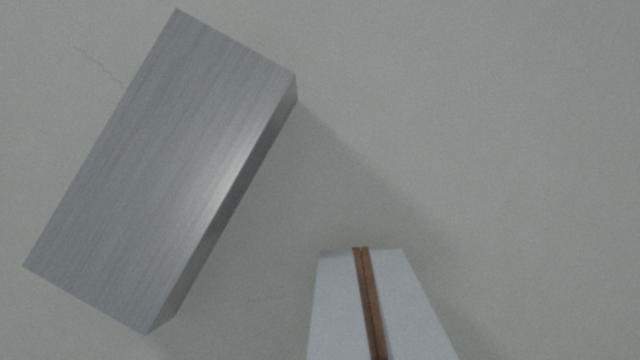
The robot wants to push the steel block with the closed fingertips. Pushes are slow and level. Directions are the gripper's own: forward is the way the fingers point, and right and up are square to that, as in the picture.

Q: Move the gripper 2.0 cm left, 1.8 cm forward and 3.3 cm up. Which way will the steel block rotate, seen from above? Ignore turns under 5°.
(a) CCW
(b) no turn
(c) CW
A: a

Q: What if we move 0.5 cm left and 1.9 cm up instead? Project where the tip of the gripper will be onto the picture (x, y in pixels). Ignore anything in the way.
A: (334, 191)
